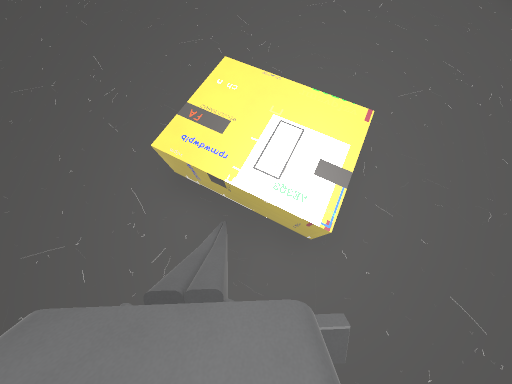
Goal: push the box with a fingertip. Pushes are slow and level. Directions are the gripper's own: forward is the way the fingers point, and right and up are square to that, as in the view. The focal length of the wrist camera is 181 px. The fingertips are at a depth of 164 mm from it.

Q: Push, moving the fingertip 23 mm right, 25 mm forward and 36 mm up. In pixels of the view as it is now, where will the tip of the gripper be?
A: (248, 182)

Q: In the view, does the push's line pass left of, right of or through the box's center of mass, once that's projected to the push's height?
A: Through it

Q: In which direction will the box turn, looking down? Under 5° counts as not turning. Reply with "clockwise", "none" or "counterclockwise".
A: none

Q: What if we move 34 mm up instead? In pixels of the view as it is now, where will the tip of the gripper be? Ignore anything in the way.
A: (221, 191)

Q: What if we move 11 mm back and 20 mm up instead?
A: (221, 210)
